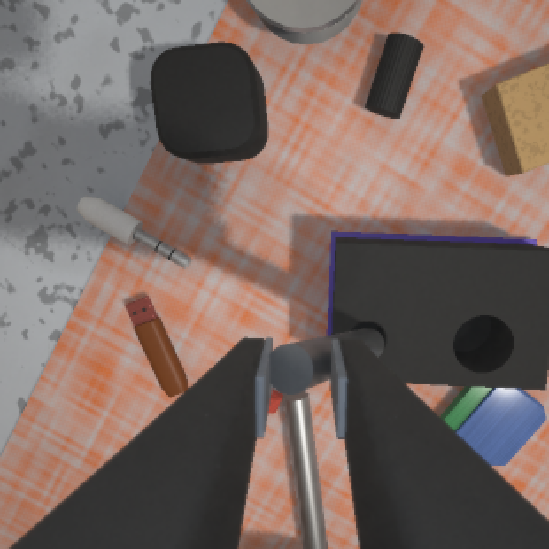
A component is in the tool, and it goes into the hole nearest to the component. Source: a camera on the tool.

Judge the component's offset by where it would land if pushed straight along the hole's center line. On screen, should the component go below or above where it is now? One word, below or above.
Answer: above
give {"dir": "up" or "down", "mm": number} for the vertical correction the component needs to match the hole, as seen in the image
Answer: {"dir": "up", "mm": 1}
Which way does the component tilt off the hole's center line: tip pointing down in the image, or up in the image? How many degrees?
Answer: Down, 9 degrees
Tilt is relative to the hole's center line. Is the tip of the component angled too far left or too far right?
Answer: Too far right
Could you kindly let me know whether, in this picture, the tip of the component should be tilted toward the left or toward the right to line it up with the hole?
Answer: The tip should be tilted toward the left.
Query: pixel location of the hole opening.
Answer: [367, 339]
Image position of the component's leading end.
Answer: [368, 344]
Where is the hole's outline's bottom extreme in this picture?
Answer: [367, 355]
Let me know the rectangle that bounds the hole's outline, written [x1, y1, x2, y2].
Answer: [350, 322, 385, 355]
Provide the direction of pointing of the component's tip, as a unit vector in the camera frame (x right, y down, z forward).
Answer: [0.34, -0.02, 0.94]
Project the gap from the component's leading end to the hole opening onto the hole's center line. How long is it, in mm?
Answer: Hard to tell when looking along the axis: about 0 to 18 mm. A look from the side would help.
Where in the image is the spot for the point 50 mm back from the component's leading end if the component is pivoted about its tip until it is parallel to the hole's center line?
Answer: [377, 382]
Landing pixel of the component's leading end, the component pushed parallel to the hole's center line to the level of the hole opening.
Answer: [367, 342]
